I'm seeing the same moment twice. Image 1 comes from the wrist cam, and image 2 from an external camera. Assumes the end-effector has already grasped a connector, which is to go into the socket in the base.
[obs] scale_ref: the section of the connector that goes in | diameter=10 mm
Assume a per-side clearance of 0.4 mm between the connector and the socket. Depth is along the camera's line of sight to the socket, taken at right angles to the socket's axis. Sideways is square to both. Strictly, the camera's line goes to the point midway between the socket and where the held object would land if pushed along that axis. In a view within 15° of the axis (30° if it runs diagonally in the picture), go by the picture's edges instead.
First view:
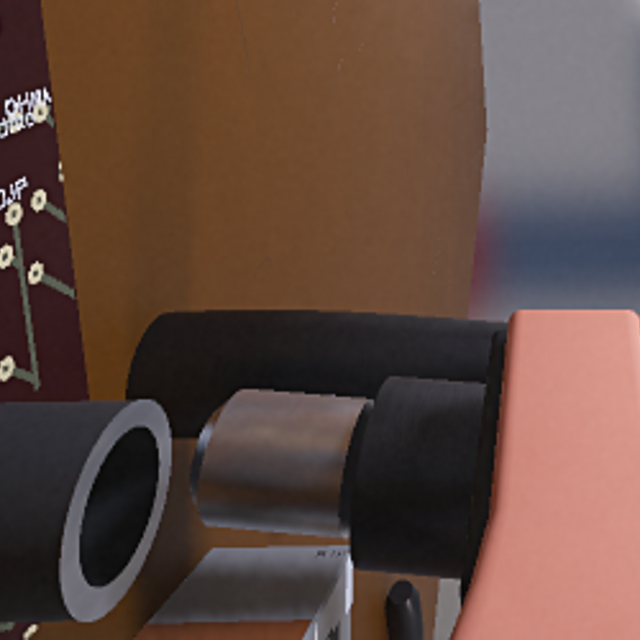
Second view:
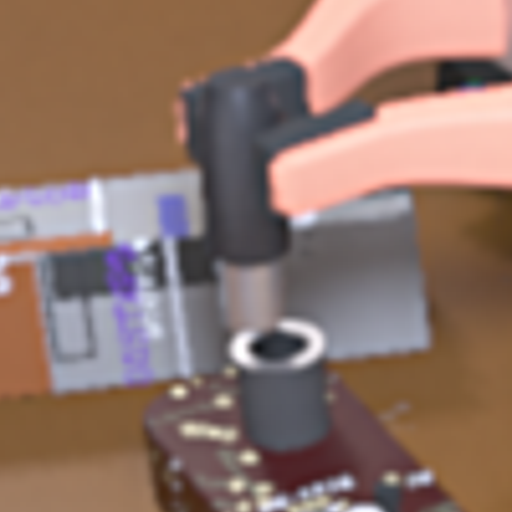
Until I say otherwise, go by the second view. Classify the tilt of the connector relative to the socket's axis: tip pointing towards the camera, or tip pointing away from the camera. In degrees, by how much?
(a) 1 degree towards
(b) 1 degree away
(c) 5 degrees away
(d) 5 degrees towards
d

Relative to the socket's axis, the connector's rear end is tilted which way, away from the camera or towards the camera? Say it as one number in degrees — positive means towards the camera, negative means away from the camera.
-5

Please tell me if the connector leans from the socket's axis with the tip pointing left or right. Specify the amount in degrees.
left, 3 degrees

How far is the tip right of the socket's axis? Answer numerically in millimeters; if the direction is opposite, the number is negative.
-3

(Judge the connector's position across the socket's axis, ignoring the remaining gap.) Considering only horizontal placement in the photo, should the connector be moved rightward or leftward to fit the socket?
It should be moved rightward.

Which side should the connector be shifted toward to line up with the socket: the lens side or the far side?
the far side

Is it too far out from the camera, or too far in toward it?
Too far in toward the camera, 2 mm.
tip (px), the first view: [212, 453]
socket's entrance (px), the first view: [122, 502]
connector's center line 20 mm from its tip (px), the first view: [448, 473]
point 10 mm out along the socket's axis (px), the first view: [250, 500]
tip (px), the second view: [254, 326]
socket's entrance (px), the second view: [278, 346]
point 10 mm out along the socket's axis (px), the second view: [271, 291]
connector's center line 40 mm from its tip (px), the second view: [237, 92]
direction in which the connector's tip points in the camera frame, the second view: [0.00, 0.86, 0.51]
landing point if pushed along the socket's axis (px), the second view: [258, 355]
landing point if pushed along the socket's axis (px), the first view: [148, 454]
